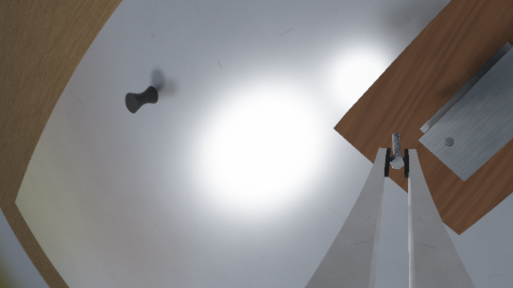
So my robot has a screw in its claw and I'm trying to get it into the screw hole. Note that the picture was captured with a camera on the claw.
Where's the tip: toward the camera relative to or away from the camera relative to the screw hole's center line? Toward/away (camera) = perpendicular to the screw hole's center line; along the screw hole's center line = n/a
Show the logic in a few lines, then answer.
Tip at x=395, y=135, screw hole at x=449, y=141
Gap along the axis ≈ 8.0 mm
Pushed straight in, it lands at x=397, y=130
Its miss has a component of 6.2 px toward the camera
Scale that way ≈ 1.69 px/mm
Offset = 6.2 / 1.69 = 3.7 mm
=> Toward
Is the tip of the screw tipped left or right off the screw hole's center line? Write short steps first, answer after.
Tip at x=395, y=135
20 mm back along its center line: x=396, y=153
If it were straight, that would be at x=391, y=150
The difference has a component of 6.1 px right
At about 2.1 px/mm, that's 6.1 / 2.1 = 2.9 mm
Its rear end leans asin(2.9 / 20) = 8° that way, so its tip points left
=> Left
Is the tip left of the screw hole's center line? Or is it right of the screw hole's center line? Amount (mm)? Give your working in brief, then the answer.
Tip at x=395, y=135, screw hole at x=449, y=141
Gap along the axis ≈ 8.0 mm
Pushed straight in, it lands at x=397, y=130
Its miss has a component of 52.9 px left
Scale that way ≈ 1.82 px/mm
Offset = 52.9 / 1.82 = 29.1 mm
=> 29.1 mm left
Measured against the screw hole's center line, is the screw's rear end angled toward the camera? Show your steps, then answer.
If it were straight, the screw would be seen about 22° from end-on
It's seen about 25° from end-on
Its rear end leans 25 - 22 = 3° away from the camera, so its tip points toward the camera
=> No
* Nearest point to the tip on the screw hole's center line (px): x=449, y=147
